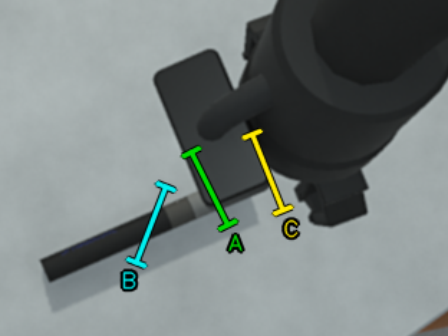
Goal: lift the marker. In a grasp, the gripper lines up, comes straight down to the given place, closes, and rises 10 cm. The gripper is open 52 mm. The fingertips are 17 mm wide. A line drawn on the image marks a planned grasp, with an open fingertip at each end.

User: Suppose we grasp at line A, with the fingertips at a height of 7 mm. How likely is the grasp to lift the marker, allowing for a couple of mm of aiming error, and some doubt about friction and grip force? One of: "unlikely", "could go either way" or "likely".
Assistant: likely
